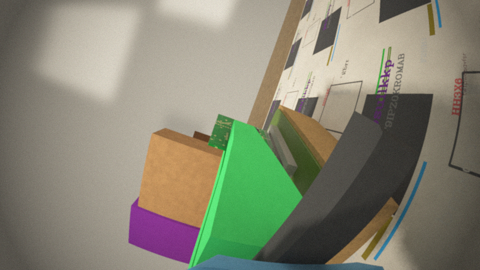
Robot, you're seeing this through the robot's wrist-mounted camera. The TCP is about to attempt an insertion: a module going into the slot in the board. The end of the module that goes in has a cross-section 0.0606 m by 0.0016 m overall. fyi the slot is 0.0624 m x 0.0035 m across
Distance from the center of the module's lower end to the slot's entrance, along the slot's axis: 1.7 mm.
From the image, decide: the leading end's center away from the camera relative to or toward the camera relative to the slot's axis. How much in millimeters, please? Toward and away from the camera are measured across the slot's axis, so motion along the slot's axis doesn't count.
Hard to tell from this view: probably between 6.0 mm toward and 5.0 mm away. A closer look or another angle would help.
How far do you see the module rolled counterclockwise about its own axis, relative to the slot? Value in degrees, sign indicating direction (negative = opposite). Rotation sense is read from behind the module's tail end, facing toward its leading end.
0
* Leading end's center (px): [272, 146]
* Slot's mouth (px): [274, 146]
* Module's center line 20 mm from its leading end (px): [248, 138]
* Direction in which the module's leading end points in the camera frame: [0.93, 0.32, 0.15]
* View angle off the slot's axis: 71°
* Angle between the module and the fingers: 90°
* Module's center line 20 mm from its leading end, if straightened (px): [248, 138]
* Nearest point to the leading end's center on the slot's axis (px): [272, 145]
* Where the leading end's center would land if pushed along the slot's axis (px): [274, 147]
